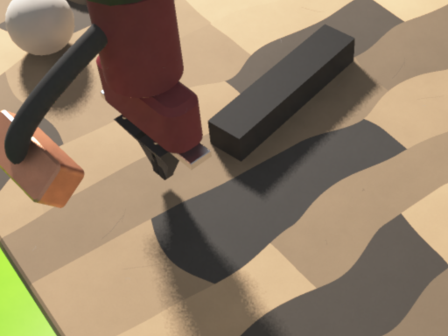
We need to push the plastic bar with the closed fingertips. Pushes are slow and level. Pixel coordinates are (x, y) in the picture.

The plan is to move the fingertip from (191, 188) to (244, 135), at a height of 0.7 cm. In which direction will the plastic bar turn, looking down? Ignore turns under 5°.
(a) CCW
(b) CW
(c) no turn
c
